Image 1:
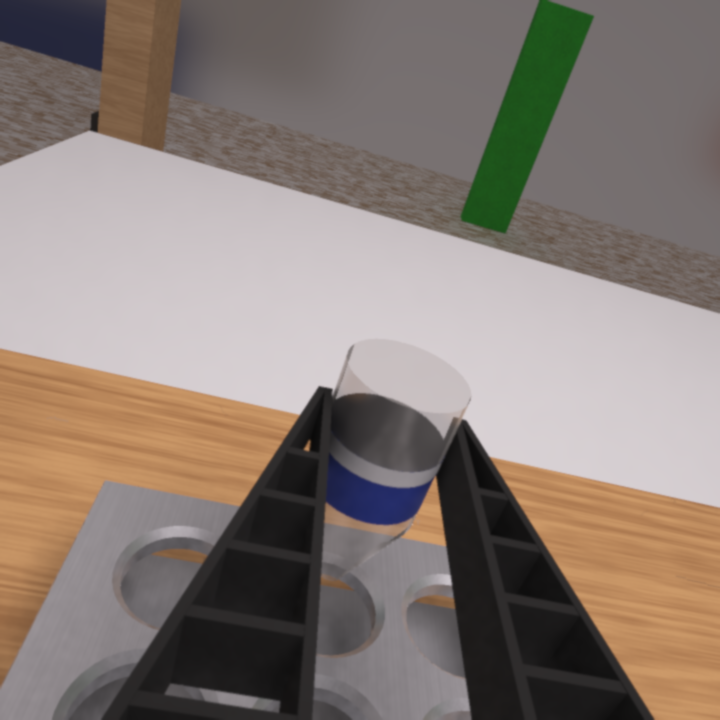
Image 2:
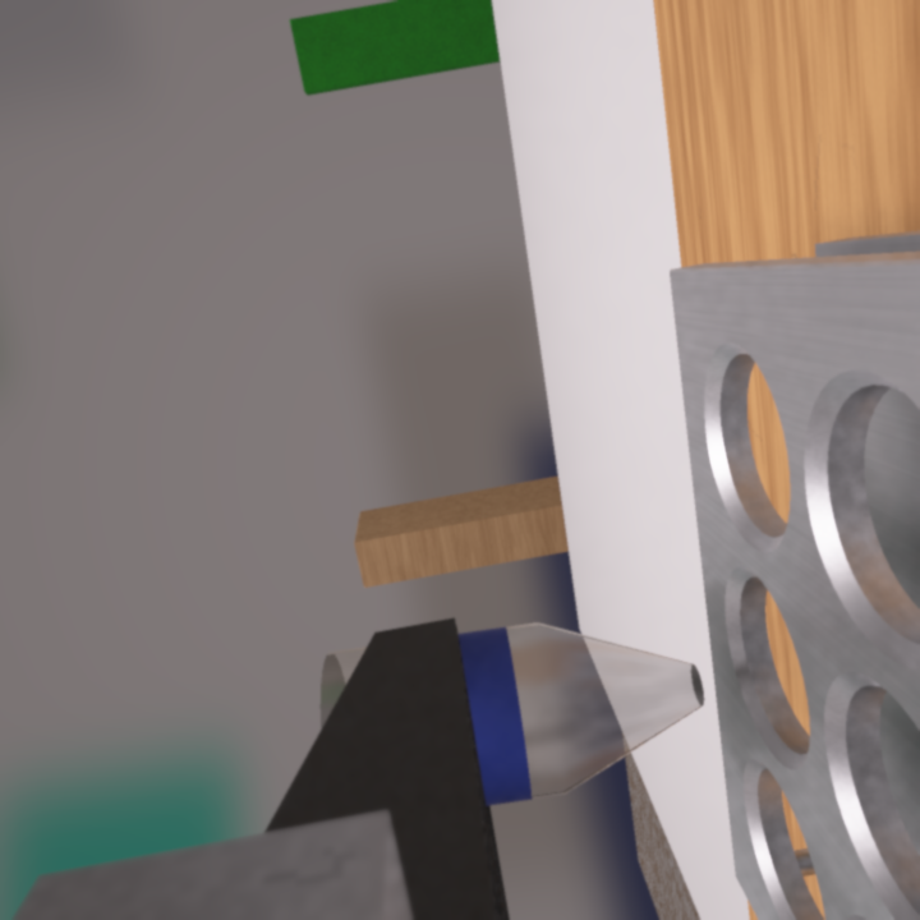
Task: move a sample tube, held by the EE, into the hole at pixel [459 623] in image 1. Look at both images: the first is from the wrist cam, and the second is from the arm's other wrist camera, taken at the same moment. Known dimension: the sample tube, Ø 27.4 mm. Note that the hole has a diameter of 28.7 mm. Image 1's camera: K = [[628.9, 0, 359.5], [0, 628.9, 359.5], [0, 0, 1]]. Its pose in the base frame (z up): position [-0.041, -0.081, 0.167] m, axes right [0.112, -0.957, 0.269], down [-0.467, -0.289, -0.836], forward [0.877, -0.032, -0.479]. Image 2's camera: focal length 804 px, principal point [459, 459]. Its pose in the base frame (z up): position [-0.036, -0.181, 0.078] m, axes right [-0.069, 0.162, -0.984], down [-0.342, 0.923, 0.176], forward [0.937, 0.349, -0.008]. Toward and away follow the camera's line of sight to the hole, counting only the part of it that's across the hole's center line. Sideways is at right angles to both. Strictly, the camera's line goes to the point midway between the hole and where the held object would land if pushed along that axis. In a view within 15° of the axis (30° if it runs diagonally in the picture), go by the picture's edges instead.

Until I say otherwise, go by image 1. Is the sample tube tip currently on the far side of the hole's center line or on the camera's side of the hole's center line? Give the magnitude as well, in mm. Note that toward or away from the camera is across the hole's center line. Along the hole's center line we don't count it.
15 mm to the camera's side

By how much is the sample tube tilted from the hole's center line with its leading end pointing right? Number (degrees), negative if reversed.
-1

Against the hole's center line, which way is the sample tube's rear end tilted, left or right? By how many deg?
1° right
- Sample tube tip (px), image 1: [329, 569]
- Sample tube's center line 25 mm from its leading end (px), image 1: [359, 496]
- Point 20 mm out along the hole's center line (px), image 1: [486, 573]
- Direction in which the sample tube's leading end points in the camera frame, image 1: [-0.30, 0.84, 0.46]
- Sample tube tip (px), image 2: [697, 685]
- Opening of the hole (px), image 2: [742, 448]
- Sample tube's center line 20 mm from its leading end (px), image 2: [577, 701]
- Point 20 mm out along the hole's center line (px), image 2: [615, 470]
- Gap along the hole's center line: 11 mm
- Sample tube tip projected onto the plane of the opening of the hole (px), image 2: [763, 673]
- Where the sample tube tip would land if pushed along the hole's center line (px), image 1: [319, 598]

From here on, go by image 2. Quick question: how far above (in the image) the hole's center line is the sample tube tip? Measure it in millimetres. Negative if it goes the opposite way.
-35

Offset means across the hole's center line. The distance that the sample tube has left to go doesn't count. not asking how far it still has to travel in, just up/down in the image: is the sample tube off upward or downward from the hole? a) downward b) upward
a
